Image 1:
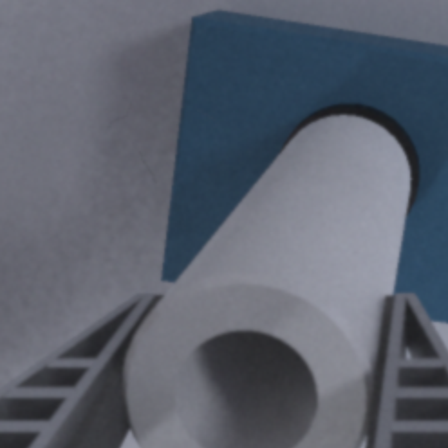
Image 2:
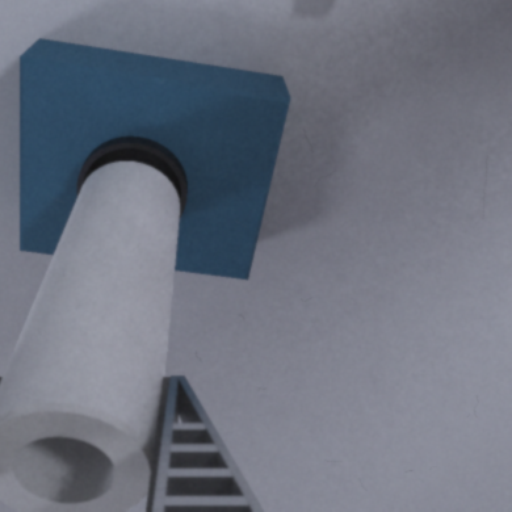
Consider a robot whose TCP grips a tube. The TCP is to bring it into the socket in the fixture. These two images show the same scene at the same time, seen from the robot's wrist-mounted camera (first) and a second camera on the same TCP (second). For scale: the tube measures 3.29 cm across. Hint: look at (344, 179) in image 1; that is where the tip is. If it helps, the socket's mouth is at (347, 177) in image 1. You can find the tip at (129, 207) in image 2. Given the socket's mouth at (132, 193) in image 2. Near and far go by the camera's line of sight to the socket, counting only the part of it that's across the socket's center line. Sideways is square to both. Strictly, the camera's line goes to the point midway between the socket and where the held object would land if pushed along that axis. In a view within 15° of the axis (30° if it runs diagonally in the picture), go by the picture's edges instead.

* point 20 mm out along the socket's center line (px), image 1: (336, 202)
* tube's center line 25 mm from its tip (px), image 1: (329, 213)
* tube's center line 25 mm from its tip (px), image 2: (118, 249)
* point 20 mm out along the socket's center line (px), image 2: (124, 224)
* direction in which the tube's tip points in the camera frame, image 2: [0.00, -0.48, 0.88]
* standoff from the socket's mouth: 6.6 mm
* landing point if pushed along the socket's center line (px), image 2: (131, 197)
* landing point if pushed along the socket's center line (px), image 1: (347, 172)
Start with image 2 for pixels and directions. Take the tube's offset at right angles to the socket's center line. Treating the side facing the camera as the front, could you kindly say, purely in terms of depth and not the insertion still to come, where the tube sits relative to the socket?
Behind it
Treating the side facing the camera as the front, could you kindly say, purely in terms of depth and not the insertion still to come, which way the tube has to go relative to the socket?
Toward the front
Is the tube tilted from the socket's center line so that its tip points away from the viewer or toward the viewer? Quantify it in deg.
0°
